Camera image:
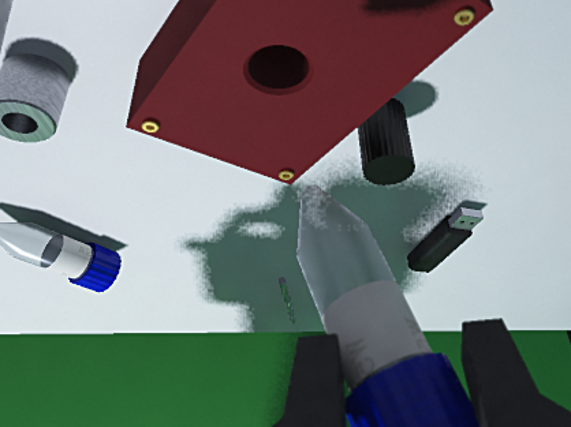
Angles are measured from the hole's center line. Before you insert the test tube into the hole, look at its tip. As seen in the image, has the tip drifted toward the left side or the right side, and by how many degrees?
The left side, 18 degrees
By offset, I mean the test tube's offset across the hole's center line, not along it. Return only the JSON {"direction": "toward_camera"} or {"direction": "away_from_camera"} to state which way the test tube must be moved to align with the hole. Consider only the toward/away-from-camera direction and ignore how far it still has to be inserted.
{"direction": "away_from_camera"}
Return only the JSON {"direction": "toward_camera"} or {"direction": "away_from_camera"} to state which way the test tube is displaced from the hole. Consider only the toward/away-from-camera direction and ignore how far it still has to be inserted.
{"direction": "toward_camera"}
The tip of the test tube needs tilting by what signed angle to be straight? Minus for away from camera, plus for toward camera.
+3°
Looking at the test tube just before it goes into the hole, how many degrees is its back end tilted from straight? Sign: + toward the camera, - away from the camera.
+3°
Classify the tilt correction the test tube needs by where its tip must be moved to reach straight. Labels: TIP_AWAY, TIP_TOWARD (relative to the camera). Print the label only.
TIP_TOWARD
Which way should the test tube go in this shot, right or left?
It should go left.
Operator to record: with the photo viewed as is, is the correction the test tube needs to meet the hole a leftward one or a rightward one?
Leftward
